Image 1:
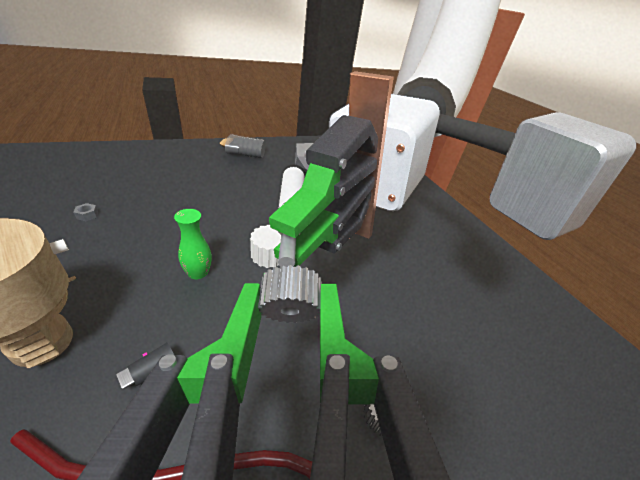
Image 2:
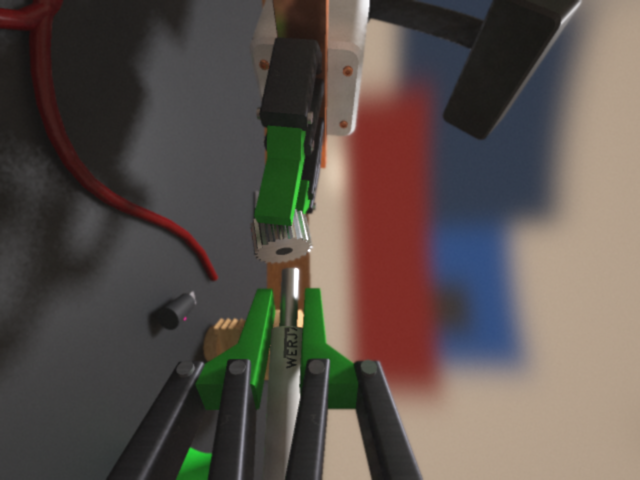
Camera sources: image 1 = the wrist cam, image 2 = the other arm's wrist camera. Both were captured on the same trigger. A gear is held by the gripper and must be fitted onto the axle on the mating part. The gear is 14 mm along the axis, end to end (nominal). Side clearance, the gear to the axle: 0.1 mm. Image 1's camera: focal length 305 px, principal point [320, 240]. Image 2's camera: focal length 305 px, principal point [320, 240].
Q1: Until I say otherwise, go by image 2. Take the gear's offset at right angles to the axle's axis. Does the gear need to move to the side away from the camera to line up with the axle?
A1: Yes
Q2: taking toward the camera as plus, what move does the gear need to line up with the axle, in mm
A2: -2.2 mm
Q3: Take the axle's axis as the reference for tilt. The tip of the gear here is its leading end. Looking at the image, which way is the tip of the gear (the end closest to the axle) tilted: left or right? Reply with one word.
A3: right
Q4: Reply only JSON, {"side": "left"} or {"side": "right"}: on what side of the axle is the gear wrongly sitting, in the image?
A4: {"side": "left"}
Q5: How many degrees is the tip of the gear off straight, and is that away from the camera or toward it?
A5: 3°, toward the camera
